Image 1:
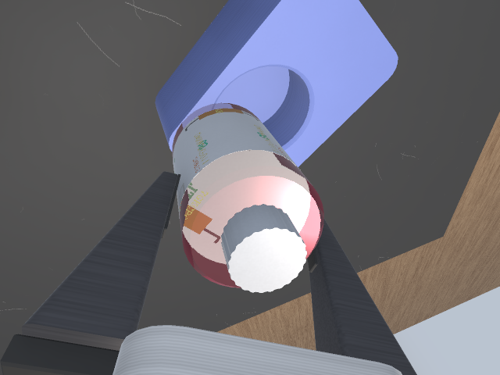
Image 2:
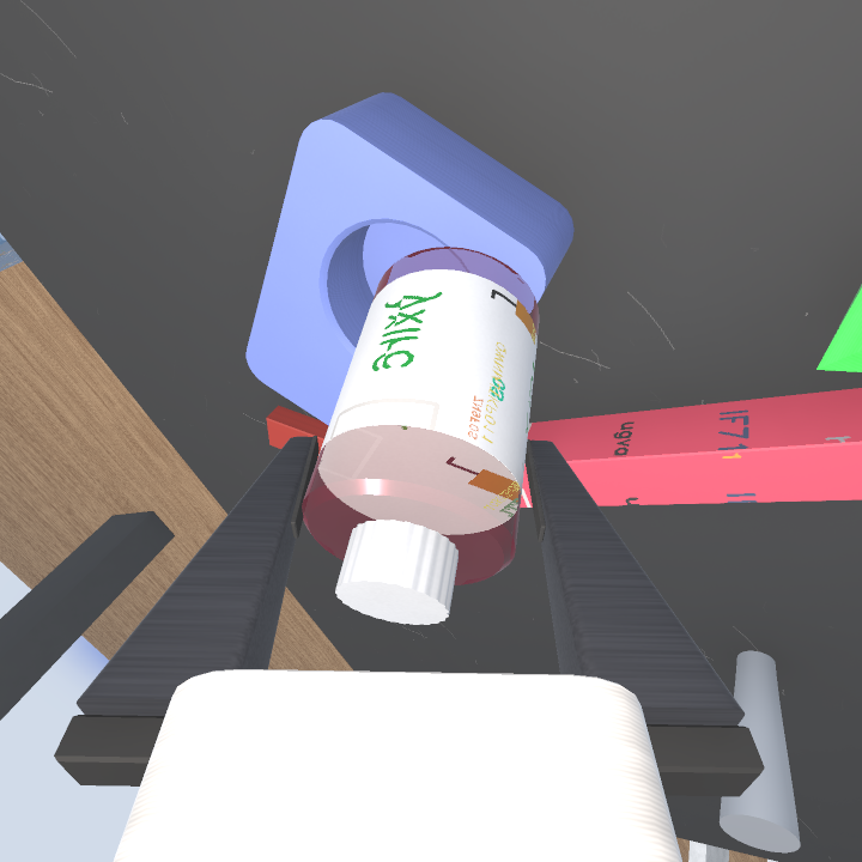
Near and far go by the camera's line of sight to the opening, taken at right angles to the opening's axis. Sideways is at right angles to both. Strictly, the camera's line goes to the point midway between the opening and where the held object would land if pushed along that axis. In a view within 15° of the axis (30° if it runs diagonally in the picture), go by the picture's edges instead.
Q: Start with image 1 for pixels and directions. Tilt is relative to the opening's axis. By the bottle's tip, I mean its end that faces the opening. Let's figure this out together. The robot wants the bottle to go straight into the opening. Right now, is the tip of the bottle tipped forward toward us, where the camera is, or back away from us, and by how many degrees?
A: Back away from us, 18 degrees.

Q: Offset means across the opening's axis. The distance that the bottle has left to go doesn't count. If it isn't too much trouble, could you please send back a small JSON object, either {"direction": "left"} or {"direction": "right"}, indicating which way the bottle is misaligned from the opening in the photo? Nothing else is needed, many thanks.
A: {"direction": "left"}

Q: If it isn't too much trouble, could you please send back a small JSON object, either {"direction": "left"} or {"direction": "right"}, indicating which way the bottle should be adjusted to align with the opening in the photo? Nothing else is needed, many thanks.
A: {"direction": "right"}

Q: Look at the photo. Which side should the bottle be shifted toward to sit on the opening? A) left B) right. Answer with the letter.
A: B
